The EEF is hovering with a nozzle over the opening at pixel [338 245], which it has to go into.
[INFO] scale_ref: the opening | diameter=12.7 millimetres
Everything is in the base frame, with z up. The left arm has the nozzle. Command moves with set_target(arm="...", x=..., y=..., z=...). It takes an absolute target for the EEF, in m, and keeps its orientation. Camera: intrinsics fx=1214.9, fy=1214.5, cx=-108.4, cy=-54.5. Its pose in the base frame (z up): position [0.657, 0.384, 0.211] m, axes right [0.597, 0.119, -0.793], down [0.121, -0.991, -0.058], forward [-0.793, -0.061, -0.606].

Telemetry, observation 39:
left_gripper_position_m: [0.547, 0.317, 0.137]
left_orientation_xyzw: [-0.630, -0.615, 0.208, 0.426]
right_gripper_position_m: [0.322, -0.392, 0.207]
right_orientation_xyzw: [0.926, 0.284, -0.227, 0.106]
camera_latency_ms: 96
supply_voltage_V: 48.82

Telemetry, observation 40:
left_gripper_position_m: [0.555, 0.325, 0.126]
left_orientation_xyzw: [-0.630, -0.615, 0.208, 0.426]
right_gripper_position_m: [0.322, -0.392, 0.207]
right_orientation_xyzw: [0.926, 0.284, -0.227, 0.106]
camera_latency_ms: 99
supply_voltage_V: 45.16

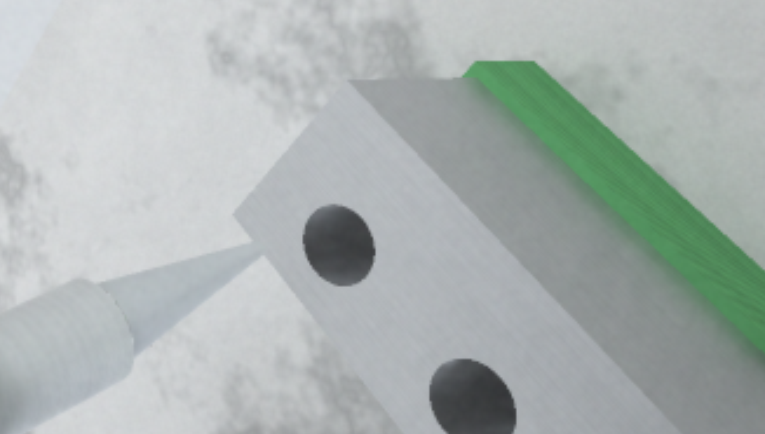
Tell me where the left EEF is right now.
[0.555, 0.325, 0.126]
